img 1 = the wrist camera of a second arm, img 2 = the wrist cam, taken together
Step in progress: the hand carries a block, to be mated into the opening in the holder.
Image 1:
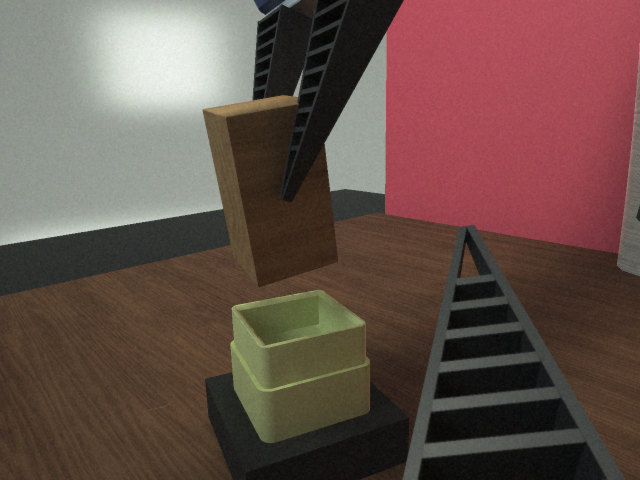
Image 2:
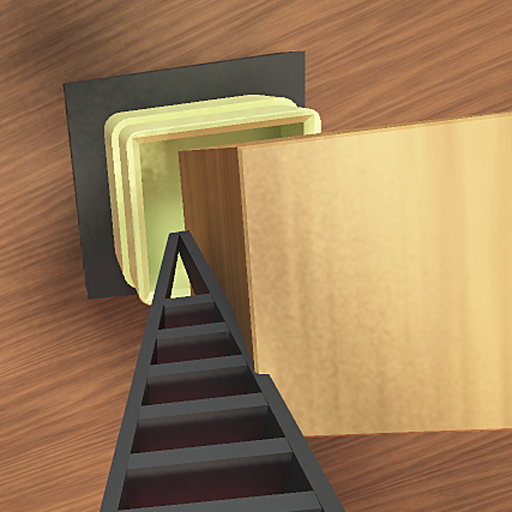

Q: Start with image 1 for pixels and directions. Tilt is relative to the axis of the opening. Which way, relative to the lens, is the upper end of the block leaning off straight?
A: Toward the lens
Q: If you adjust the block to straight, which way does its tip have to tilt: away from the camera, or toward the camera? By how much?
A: Toward the camera, 8 degrees
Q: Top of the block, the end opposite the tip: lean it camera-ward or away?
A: Away
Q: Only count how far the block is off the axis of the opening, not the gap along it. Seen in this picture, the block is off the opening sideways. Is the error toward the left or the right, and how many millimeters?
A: Toward the left, 4.5 mm
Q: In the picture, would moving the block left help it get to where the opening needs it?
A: No
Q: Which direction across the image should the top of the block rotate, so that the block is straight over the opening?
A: Right
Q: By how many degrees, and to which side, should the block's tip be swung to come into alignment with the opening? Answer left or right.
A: 6 degrees, left
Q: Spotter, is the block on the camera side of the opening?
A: No
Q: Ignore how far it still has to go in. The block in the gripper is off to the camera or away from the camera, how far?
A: Away from the camera, 0.9 mm.
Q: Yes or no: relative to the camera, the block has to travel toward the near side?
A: Yes
